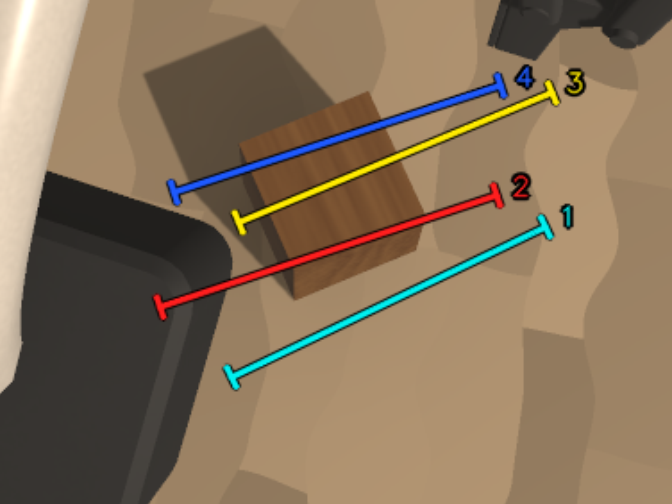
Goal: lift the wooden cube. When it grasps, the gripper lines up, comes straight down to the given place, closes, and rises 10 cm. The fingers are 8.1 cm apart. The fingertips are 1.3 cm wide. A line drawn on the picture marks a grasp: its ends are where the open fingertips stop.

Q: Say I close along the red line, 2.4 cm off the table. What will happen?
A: It's held firmly, and lifts cleanly.
